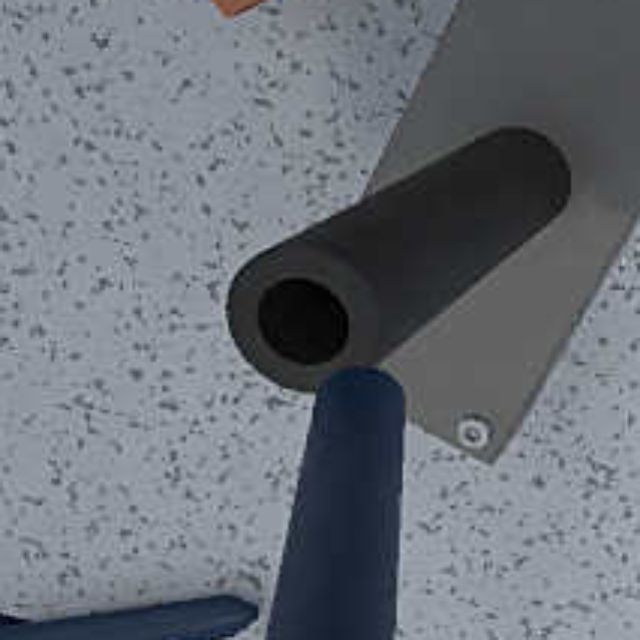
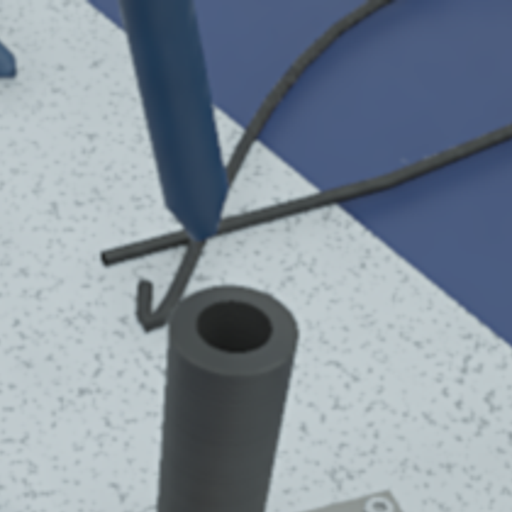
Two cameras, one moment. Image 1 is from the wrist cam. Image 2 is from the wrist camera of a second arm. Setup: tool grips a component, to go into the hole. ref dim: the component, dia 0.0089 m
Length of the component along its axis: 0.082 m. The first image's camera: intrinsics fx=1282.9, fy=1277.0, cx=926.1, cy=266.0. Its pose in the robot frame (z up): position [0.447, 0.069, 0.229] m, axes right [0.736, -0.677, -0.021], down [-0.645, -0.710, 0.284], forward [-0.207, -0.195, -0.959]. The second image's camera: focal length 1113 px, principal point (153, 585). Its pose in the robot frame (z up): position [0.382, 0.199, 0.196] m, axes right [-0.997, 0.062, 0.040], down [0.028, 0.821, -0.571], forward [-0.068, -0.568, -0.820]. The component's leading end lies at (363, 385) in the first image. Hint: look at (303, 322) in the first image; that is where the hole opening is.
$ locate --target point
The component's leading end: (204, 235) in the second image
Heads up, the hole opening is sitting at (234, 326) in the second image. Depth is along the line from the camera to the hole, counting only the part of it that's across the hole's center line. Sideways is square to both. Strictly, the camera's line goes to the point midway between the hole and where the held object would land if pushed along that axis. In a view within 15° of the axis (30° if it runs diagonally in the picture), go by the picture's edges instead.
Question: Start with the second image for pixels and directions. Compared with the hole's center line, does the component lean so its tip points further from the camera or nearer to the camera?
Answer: nearer

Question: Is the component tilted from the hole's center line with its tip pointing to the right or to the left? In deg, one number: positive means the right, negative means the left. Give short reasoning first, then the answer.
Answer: Tip at (204, 235)
20 mm back along its center line: (173, 84)
If it were straight, that would be at (216, 99)
The difference has a component of 46.4 px to the left
At about 8.09 px/mm, that's 46.4 / 8.09 = 5.7 mm
Its tail end leans asin(5.7 / 20) = 17° that way, so its tip points to the right
So: 17

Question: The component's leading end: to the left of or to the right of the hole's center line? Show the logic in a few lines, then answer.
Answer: Tip at (204, 235), hole at (234, 326)
Gap along the axis ≈ 7.4 mm
Pushed straight in, it lands at (200, 278)
Its miss has a component of 39.0 px to the left
Scale that way ≈ 7.17 px/mm
Offset = 39.0 / 7.17 = 5.4 mm
So: left

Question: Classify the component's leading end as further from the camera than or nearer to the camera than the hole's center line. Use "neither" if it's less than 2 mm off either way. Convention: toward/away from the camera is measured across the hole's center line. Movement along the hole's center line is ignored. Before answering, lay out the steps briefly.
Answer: The second image: tip at (204, 235), hole at (234, 326)
The first image: tip at (363, 385), hole at (303, 322)
Let g be the gap along the axis, d the offset away from the second image's camera, and s the offset to the right in the second image
s ≈ -5.4 mm
In the second image it looks 11.6 mm out along the axis: 0.75 g + 0.66 d + 0.02 s = 11.6
In the first image it looks 9.2 mm across the axis (down is positive): 1.0 d = 9.2
Solving: g = 7.5 mm, d = 9.2 mm
So: further
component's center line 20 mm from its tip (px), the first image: (353, 464)
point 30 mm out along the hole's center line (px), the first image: (144, 427)
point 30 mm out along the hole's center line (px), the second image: (260, 127)
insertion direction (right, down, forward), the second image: [-0.04, 0.57, 0.82]
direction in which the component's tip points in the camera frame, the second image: [0.22, 0.75, 0.63]
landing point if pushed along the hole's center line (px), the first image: (391, 361)

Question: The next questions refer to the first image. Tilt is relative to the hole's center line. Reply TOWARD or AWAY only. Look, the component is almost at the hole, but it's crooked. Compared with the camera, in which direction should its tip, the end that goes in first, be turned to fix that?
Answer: TOWARD

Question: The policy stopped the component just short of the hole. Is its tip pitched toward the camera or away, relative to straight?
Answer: Its tip is pitched away from the camera.

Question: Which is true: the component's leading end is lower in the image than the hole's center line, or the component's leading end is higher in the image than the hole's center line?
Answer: lower

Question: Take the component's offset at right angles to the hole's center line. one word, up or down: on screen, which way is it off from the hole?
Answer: down
